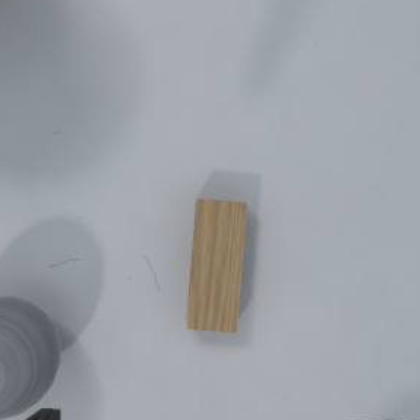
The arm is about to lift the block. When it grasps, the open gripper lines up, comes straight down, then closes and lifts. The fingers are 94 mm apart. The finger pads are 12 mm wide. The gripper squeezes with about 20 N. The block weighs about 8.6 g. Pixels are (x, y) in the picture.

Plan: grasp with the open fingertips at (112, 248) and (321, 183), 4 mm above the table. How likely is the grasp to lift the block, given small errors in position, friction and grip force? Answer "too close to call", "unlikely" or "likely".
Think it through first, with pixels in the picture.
Way in: clear.
The fingers overlap it by 8 mm from their tips.
Width at the pads: 25 mm
Once gripped, the pads press on it about 5° from head-on.
Weight: about 8.6 g
Center of mass: (215, 263), 21 mm horizontally from the middle of where it's gripped
The pads can hold that.
Answer: likely
